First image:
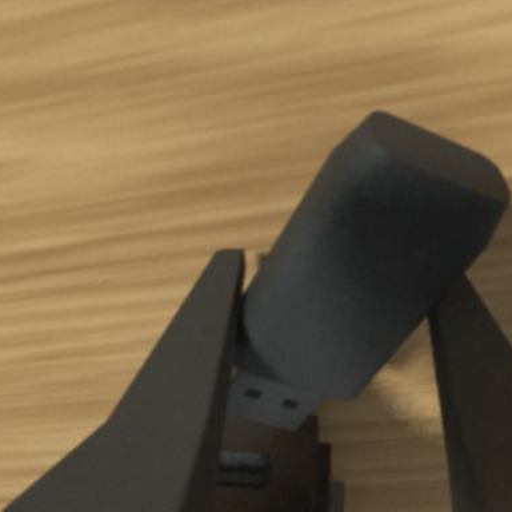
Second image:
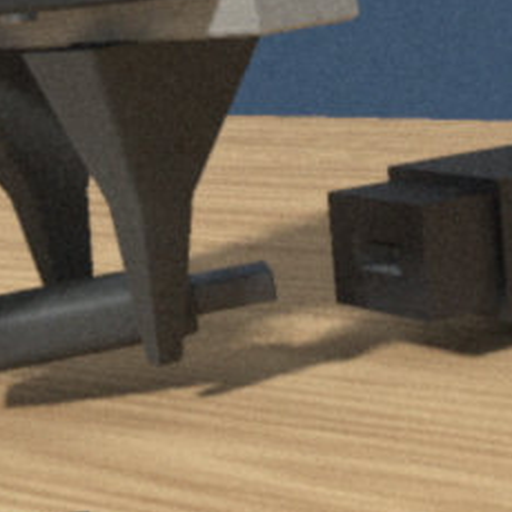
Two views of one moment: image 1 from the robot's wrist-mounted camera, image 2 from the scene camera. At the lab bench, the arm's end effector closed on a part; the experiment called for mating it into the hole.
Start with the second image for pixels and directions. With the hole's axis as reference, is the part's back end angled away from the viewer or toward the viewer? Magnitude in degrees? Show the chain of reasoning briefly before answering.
If it were straight, the part would be seen about 60° from end-on
It's seen about 87° from end-on
Its back end leans 87 - 60 = 27° away from the viewer, so its tip points toward the viewer
Answer: Away, 27°

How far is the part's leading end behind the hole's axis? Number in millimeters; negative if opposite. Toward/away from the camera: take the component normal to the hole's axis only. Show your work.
The second image: tip at [271, 279], hole at [377, 255]
The first image: tip at [256, 406], hole at [231, 469]
Let g be the gap along the axis, d the offset away from the second image's camera, and s the offset downward in the second image
s ≈ 0.3 mm
In the second image it looks 16.0 mm out along the axis: 0.84 g + 0.55 d = 16.0
In the first image it looks 4.9 mm across the axis (right is positive): 0.98 d + 0.19 s = 4.9
Solving: g = 15.8 mm, d = 4.9 mm
Answer: +4.9

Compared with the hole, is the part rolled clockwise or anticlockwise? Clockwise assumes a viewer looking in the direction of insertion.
Anticlockwise

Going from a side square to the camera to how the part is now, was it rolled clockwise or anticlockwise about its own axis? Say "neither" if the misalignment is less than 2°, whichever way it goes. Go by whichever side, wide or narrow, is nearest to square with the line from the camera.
Clockwise

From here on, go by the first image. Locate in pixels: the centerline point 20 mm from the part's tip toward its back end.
[320, 318]

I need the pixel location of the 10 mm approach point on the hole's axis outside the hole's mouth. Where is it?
[224, 436]

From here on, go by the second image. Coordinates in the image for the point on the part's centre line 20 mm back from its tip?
[138, 305]

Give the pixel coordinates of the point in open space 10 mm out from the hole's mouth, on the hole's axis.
[321, 267]

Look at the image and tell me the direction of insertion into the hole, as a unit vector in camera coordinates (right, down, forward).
[0.81, -0.14, 0.57]

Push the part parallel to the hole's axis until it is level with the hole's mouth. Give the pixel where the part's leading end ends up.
[360, 261]

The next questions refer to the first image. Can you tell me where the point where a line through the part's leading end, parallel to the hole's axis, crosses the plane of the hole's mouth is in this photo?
[264, 461]
